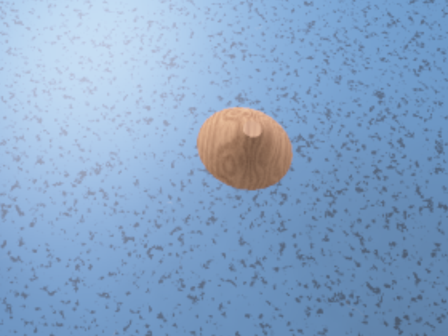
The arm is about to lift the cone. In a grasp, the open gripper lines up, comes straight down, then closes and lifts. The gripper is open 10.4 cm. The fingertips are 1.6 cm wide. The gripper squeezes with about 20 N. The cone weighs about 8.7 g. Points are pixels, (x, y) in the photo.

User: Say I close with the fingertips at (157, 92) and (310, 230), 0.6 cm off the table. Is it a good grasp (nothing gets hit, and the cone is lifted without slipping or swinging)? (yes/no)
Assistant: no
